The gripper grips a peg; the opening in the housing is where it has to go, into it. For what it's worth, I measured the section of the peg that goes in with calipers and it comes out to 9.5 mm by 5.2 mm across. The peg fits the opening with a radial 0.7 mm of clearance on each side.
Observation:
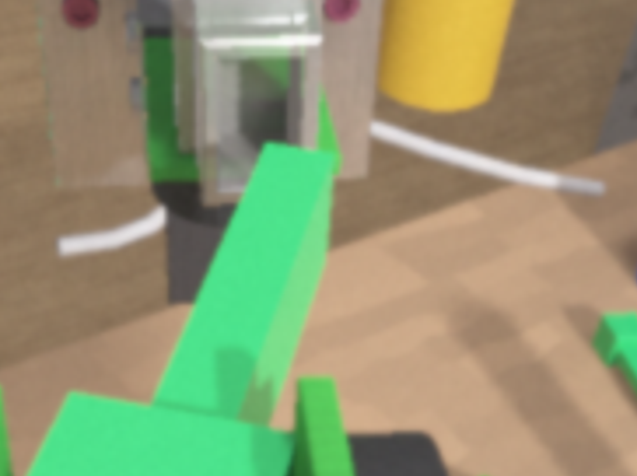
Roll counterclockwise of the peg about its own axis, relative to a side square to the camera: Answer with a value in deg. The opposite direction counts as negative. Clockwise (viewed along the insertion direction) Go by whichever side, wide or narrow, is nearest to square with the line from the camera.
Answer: 16
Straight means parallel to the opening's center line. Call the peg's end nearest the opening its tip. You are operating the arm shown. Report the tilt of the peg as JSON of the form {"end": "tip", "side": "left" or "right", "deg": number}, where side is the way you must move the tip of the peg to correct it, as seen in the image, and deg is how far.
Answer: {"end": "tip", "side": "left", "deg": 18}
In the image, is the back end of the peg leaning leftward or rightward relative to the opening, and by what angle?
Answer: Leftward, 18°
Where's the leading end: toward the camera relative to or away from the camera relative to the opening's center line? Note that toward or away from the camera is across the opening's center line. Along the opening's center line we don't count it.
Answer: Away
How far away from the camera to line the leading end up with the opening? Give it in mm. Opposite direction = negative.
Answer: -3
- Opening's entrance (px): [260, 126]
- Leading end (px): [296, 204]
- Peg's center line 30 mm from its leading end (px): [195, 465]
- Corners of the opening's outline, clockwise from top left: [219, 60], [303, 58], [297, 187], [220, 190]
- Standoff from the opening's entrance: 8 mm
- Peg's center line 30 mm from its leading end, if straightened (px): [348, 458]
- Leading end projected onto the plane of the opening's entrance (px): [286, 152]
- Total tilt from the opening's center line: 18°
